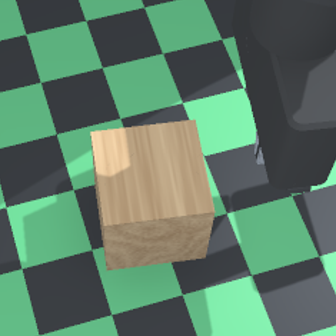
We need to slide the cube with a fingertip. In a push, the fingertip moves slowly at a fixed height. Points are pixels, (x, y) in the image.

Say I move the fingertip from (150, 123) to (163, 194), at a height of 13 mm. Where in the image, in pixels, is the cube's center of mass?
(149, 196)

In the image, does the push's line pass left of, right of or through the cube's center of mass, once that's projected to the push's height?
Right of it

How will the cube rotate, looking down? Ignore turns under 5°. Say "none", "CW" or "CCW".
CW
